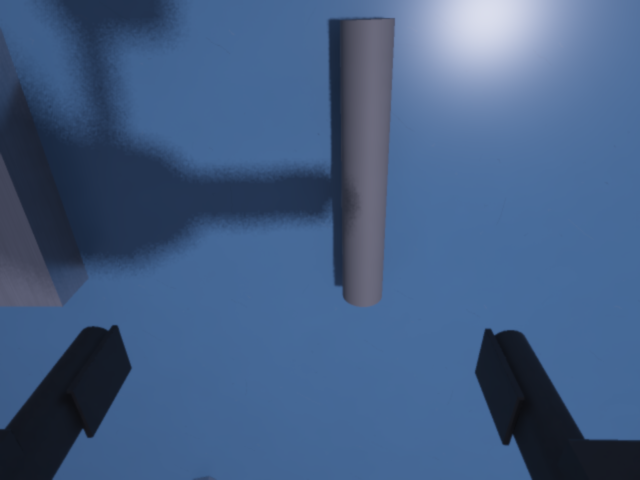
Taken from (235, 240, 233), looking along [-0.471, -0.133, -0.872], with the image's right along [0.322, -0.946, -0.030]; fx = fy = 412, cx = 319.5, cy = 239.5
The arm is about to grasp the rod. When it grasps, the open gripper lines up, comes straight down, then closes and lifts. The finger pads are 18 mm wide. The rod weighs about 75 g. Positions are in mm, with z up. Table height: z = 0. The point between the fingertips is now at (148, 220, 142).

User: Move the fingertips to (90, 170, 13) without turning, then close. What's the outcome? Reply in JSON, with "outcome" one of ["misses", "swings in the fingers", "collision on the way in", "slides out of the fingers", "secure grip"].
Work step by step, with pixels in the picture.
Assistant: Open fingertips: (279, 289) and (441, 290)
Their height above the table: 13 mm
Way in: clear.
The fingers overlap it by 13 mm from their tips.
Width at the pads: 25 mm
Once gripped, the pads press on it about 5° from head-on.
Weight: about 75 g
Center of mass: (364, 180), 76 mm horizontally from the middle of where it's gripped
The pads can hold that.
Answer: {"outcome": "secure grip"}

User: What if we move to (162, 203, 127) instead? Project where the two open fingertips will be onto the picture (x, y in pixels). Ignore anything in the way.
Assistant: (201, 299) and (534, 301)

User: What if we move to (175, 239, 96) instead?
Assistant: (133, 192) and (428, 191)

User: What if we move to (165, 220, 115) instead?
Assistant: (165, 256) and (479, 257)

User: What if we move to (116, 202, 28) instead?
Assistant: (236, 254) and (418, 255)

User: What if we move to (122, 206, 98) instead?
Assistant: (195, 323) and (444, 326)

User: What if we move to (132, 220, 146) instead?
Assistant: (113, 395) and (455, 400)

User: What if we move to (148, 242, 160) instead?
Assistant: (5, 376) and (421, 381)

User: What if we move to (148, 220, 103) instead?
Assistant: (169, 275) and (447, 276)
